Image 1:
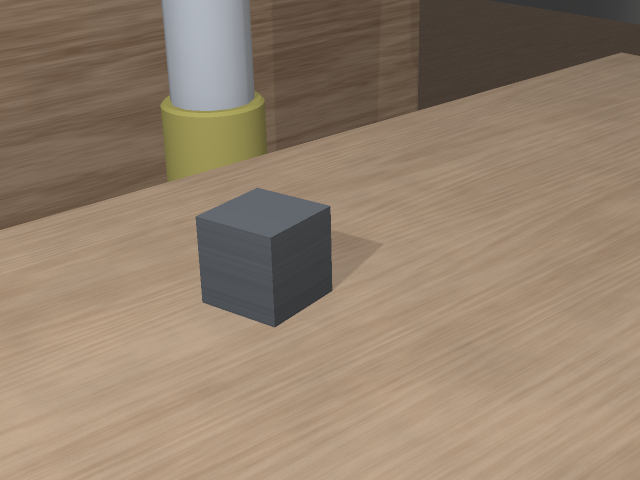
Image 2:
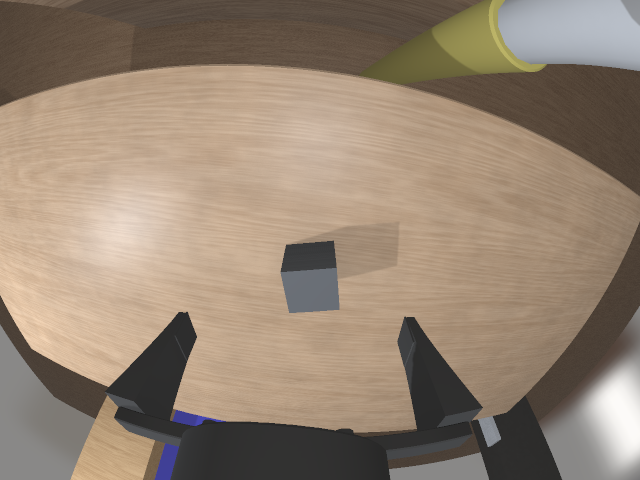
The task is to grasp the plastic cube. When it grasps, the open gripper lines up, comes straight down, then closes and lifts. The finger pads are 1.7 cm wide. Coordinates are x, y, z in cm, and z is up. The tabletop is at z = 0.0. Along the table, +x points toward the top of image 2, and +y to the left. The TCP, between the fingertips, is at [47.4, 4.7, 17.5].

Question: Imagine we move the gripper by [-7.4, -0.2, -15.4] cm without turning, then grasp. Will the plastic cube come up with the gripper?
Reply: Yes

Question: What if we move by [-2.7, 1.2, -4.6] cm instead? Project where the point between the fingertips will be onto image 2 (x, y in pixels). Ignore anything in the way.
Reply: [281, 306]

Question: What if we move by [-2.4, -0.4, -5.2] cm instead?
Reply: [307, 298]

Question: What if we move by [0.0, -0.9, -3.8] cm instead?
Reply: [313, 280]

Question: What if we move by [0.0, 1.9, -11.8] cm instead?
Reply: [281, 220]

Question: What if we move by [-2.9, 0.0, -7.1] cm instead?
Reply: [302, 286]

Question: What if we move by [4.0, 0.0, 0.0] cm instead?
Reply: [287, 253]

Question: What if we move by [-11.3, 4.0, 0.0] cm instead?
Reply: [251, 426]

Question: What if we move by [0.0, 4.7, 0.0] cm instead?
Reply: [196, 325]
